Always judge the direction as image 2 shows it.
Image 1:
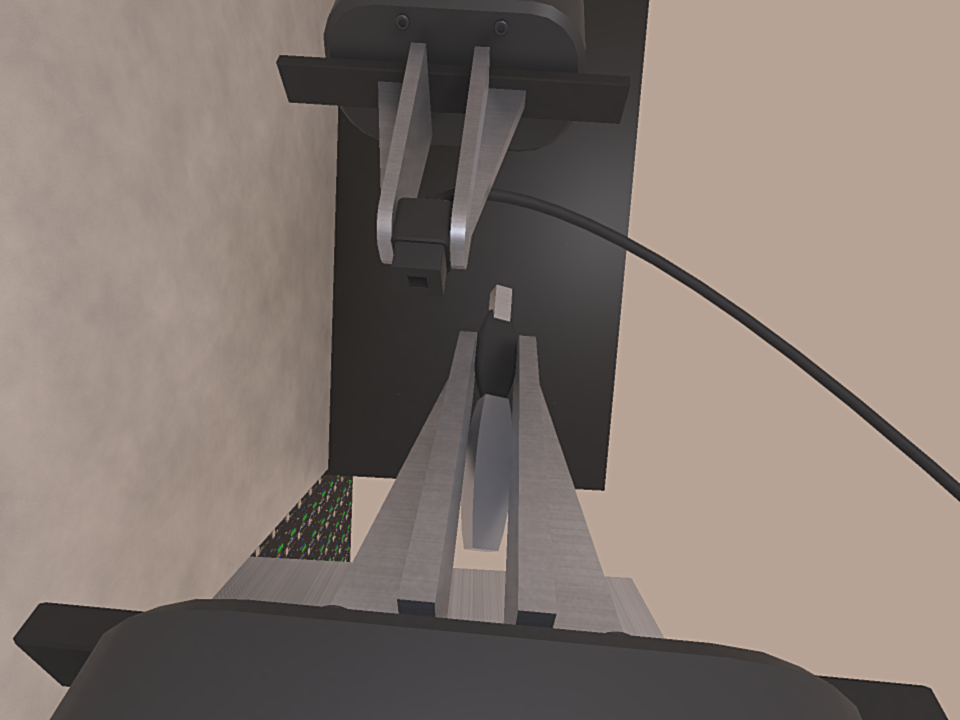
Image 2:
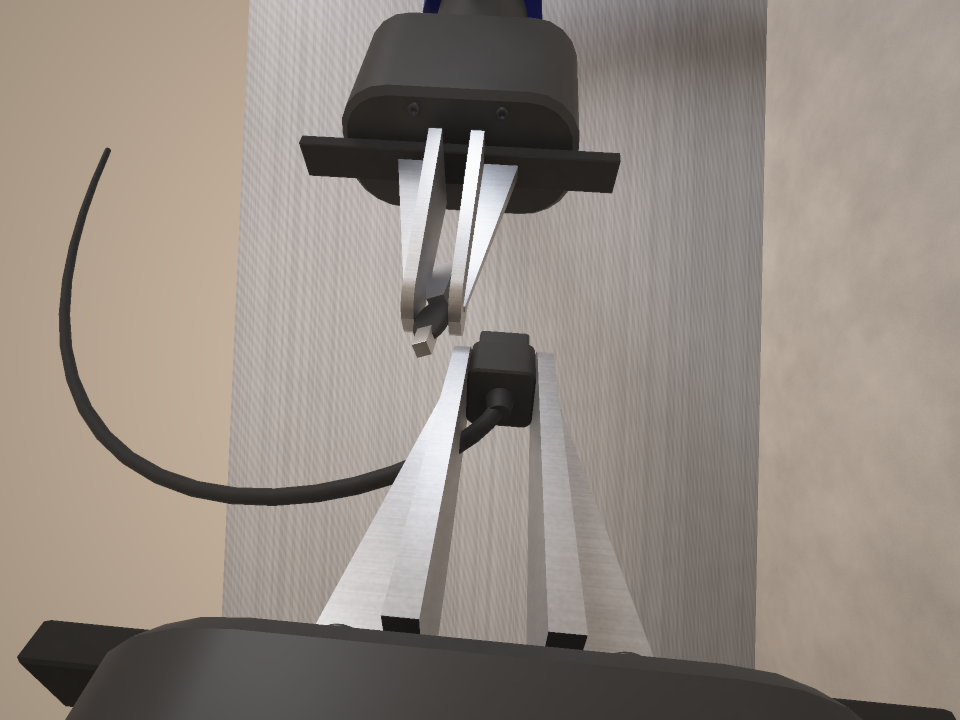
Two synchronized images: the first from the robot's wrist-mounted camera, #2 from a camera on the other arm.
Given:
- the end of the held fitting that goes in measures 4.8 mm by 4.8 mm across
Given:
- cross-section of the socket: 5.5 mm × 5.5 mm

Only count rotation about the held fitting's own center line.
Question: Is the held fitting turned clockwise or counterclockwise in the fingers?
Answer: counterclockwise
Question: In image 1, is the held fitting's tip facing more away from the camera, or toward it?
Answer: away
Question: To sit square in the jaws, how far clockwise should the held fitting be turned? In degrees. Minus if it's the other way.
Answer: 20
